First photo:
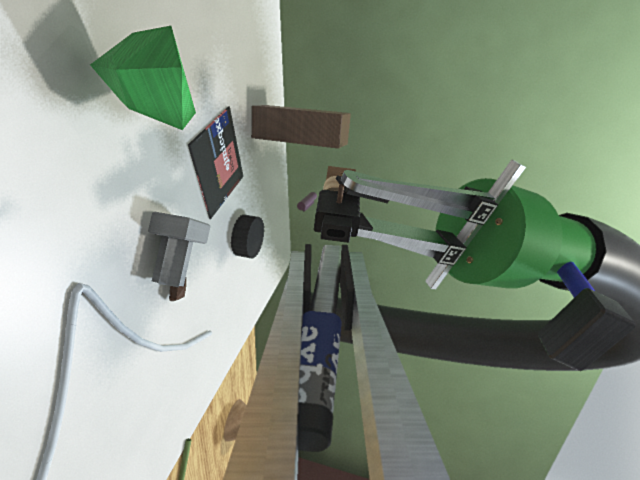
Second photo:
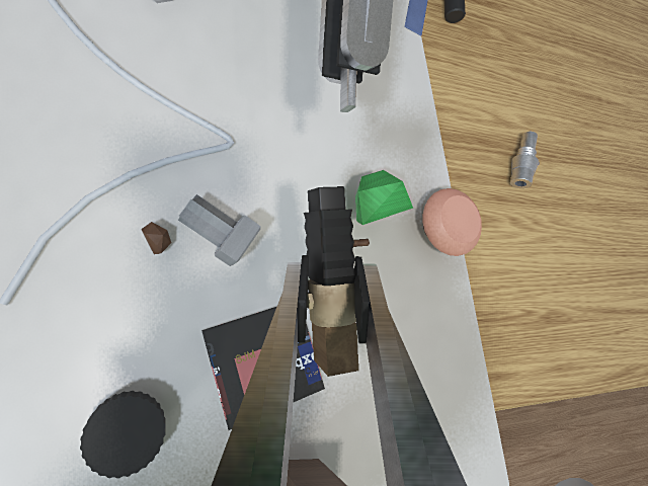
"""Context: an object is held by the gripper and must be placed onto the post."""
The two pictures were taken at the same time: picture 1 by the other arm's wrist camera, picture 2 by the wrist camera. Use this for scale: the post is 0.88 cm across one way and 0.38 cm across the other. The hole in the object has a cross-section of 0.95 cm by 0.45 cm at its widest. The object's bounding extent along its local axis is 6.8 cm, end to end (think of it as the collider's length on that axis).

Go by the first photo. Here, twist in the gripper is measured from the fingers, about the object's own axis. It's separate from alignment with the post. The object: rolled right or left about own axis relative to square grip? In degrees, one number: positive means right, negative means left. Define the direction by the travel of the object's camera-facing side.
-17
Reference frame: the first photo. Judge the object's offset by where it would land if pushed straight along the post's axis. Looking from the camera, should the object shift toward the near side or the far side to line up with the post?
Near side
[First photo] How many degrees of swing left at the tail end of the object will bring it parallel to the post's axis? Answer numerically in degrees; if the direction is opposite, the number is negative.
-2
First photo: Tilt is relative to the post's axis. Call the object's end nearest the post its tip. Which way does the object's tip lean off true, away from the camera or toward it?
Away
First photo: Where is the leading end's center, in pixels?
(335, 233)
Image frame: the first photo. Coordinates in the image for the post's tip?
(333, 249)
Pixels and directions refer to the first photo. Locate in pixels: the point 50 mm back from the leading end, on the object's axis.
(339, 188)
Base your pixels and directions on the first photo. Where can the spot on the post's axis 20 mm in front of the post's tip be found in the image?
(336, 228)
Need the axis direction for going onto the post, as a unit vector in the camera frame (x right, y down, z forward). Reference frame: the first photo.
[-0.11, 0.47, -0.87]
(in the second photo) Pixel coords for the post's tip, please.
(347, 108)
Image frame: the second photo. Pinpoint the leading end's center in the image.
(325, 188)
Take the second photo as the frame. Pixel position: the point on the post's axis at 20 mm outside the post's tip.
(346, 161)
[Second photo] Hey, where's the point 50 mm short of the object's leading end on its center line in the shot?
(332, 320)
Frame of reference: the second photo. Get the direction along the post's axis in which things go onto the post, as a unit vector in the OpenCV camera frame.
[0.02, -1.00, 0.00]
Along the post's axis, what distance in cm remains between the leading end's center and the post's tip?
3.07 cm
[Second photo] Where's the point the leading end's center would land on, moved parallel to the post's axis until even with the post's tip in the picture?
(327, 106)
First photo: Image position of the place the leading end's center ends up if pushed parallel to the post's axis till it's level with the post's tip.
(330, 265)
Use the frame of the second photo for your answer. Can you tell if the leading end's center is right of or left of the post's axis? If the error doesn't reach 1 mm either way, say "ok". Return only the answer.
left
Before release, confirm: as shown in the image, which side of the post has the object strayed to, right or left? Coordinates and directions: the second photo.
Left
